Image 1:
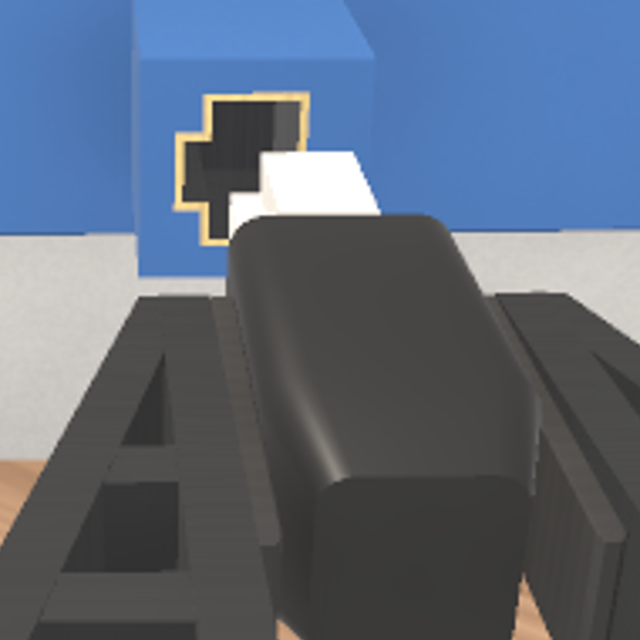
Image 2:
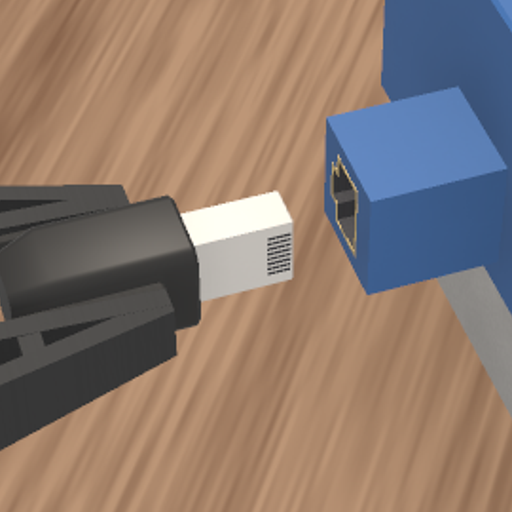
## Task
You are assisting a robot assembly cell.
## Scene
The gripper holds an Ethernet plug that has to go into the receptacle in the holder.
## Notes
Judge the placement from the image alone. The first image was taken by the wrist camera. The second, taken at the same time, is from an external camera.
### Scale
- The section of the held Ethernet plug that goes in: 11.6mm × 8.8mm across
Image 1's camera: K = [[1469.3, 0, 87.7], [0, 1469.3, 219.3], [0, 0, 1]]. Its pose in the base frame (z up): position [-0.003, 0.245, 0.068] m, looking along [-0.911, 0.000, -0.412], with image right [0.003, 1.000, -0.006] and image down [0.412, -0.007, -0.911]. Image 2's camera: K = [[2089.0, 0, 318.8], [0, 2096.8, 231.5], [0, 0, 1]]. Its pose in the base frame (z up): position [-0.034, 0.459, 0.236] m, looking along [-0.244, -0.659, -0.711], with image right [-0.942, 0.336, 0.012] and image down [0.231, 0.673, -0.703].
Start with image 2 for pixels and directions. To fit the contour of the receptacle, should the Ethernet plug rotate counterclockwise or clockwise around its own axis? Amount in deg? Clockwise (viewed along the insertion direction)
0°
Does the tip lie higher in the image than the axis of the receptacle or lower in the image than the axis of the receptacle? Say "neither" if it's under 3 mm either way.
neither
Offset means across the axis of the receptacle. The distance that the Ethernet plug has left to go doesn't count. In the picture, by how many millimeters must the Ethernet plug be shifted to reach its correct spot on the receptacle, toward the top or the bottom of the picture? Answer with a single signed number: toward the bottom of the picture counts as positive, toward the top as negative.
-1.9 mm
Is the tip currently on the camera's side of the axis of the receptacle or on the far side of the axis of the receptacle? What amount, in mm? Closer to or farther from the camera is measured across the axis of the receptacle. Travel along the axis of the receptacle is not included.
camera's side, 1.8 mm
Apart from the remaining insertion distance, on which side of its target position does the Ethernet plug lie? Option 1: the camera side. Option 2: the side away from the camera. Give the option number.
1
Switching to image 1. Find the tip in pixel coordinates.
(302, 223)
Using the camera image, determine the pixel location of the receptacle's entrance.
(253, 171)
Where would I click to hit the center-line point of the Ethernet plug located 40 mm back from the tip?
(411, 555)
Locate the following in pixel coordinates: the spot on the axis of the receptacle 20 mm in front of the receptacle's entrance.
(284, 282)
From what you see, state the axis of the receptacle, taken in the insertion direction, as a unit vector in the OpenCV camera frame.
[0.00, -0.41, 0.91]
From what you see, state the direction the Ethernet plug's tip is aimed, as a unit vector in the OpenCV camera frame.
[0.00, -0.41, 0.91]
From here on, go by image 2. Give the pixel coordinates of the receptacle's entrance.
(346, 206)
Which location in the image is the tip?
(286, 234)
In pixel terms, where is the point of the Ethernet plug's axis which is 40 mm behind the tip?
(13, 301)
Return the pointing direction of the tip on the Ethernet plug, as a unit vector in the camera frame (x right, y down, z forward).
[0.94, -0.23, 0.24]
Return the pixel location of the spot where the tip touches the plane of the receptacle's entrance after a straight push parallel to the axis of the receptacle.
(352, 218)
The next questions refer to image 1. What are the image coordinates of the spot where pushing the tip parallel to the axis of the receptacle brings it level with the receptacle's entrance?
(285, 171)
